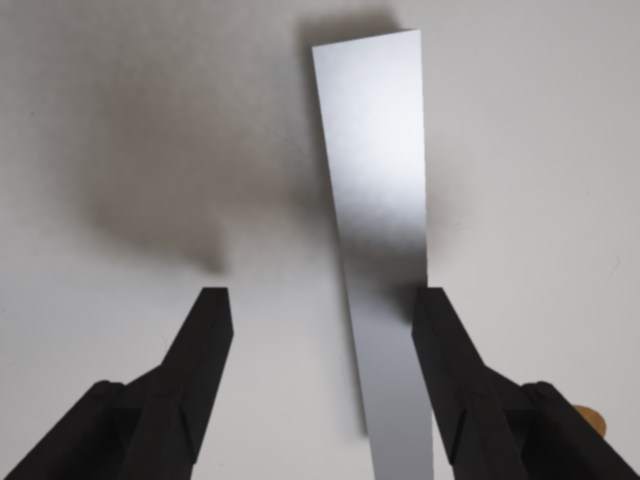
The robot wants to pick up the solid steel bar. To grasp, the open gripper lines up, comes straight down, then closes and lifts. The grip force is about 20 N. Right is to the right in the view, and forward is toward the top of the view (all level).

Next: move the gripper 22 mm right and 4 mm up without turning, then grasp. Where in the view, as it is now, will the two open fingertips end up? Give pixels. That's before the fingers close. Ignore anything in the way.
[293, 320] and [480, 320]

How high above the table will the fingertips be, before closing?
33 mm

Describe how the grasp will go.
The fingers miss it, and close on air.
